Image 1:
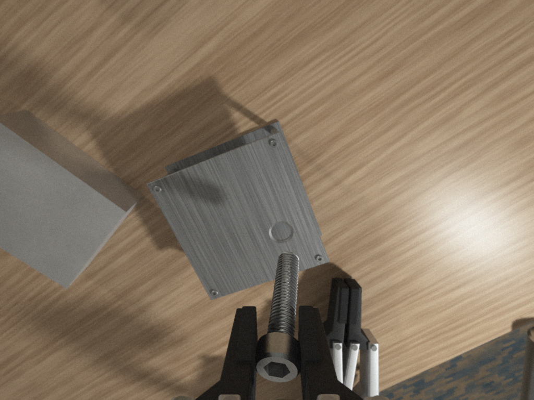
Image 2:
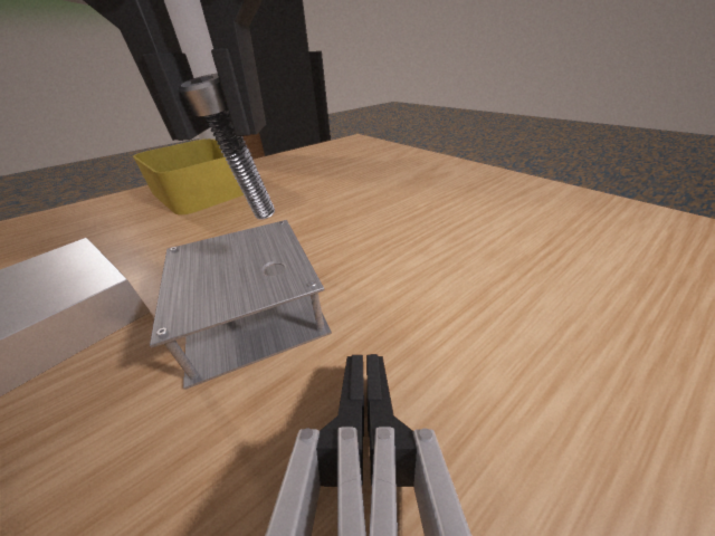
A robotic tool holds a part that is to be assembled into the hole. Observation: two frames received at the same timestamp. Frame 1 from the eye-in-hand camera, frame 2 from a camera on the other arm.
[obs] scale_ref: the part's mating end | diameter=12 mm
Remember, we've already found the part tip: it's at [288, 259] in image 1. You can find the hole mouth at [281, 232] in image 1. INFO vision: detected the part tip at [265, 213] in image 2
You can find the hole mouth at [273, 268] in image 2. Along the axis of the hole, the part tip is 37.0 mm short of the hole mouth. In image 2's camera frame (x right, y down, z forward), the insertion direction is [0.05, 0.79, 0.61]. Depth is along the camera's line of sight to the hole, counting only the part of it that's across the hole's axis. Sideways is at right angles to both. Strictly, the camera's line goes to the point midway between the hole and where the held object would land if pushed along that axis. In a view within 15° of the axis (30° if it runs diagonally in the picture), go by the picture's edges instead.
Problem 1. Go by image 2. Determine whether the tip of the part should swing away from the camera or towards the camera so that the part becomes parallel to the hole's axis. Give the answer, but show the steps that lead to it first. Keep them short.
If it were straight, the part would be seen about 66° from end-on
It's seen about 59° from end-on
Its back end leans 66 - 59 = 7° towards the camera, so its tip points away from the camera
Answer: towards
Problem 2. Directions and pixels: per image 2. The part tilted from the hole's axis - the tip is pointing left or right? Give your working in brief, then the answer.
Tip at [265, 213]
50 mm back along its center line: [220, 120]
If it were straight, that would be at [238, 114]
The difference has a component of 18.3 px left
At about 2.36 px/mm, that's 18.3 / 2.36 = 7.8 mm
Its back end leans asin(7.8 / 50) = 9° that way, so its tip points right
Answer: right
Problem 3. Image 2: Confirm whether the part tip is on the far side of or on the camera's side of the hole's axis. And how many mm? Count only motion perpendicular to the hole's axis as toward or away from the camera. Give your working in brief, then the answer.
Image 2: tip at [265, 213], hole at [273, 268]
Image 1: tip at [288, 259], hole at [281, 232]
Let g be the gap along the axis, d the offset away from image 2's camera, and s the offset to the right in image 2
s ≈ 3.9 mm
In image 2 it looks 30.9 mm out along the axis: 0.82 g + 0.57 d - 0.01 s = 30.9
In image 1 it looks 15.0 mm out along the axis: 0.46 g - 0.85 d - 0.25 s = 15.0
Solving: g = 36.9 mm, d = 1.2 mm
Answer: 1.2 mm to the far side
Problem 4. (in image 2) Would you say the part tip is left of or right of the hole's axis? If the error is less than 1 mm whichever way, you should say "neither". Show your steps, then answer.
Tip at [265, 213], hole at [273, 268]
Gap along the axis ≈ 37.0 mm
Pushed straight in, it lands at [279, 265]
Its miss has a component of 6.4 px right
Scale that way ≈ 1.62 px/mm
Offset = 6.4 / 1.62 = 4.0 mm
Answer: right
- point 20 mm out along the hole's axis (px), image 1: [281, 247]
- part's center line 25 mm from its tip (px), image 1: [285, 292]
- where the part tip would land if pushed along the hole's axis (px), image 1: [286, 229]
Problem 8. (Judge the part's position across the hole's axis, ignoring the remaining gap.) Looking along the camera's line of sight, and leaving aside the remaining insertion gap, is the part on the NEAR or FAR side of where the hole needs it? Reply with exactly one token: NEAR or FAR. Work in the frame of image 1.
NEAR
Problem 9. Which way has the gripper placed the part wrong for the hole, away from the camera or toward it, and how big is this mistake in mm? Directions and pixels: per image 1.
Toward the camera, 2.1 mm.
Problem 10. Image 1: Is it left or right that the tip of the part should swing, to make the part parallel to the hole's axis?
left
